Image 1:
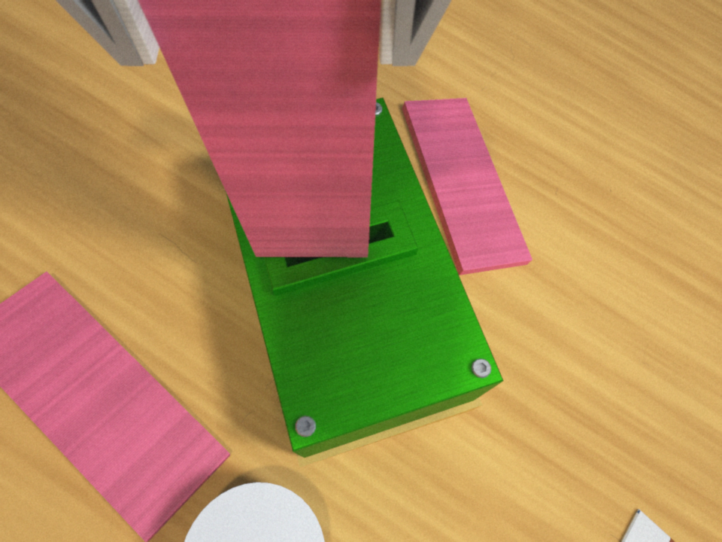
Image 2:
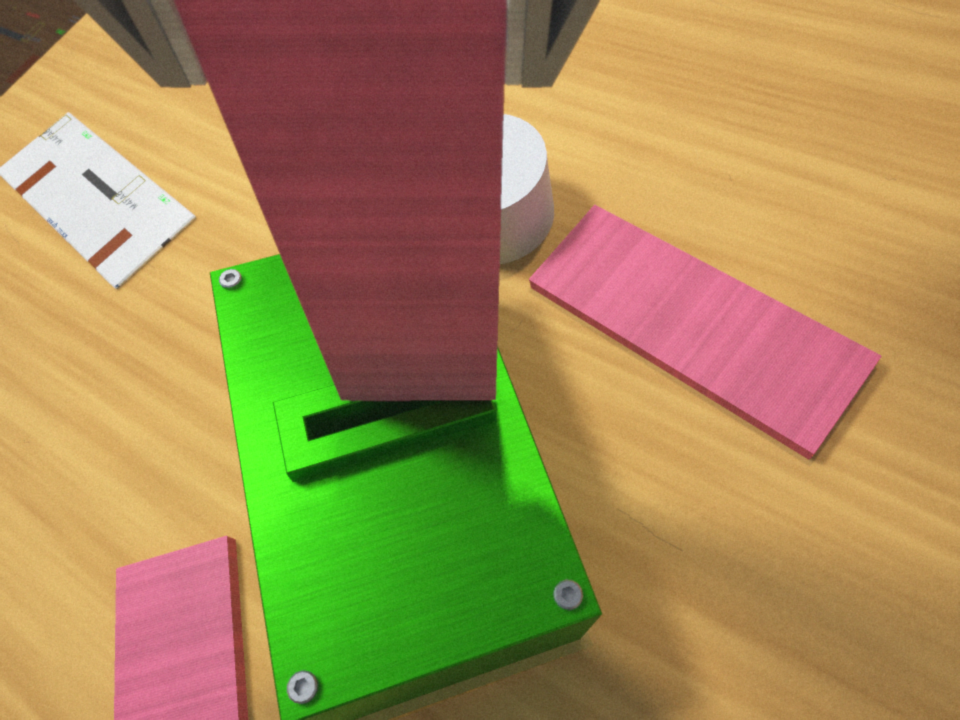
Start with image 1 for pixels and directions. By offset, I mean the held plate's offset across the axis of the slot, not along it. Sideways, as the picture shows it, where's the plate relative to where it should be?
Too far left
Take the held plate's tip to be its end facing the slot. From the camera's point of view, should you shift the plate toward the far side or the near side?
The far side
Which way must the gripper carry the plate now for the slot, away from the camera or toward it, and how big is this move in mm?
Away from the camera, 2.0 mm.
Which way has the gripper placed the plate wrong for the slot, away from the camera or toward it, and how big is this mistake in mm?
Toward the camera, 2.0 mm.
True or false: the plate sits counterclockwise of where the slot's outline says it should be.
False.
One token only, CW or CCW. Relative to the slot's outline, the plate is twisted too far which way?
CW
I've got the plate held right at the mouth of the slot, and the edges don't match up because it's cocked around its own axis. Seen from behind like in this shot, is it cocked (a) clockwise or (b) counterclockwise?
a
